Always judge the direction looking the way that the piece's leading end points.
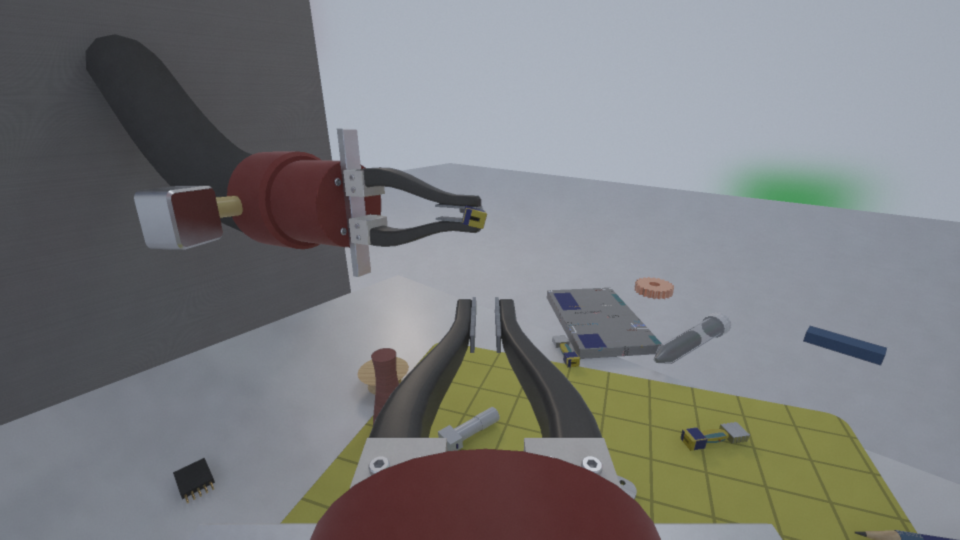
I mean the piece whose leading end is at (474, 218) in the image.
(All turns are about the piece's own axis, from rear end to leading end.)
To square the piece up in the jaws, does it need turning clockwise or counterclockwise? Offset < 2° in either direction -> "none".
Clockwise
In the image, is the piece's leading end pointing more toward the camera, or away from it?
Toward
